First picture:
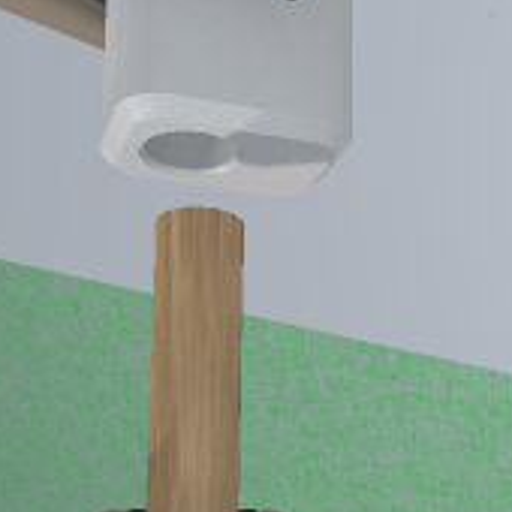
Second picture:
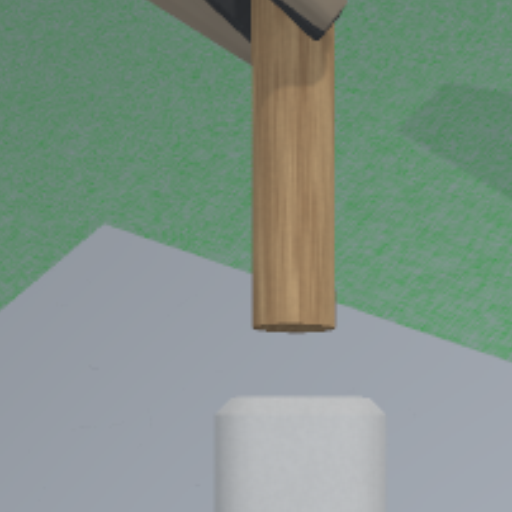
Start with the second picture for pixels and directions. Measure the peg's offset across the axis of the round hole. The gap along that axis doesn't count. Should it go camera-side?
Yes.
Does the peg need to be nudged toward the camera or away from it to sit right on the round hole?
Toward it
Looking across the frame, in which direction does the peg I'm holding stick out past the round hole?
To the left.
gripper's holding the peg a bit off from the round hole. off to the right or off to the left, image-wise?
to the left
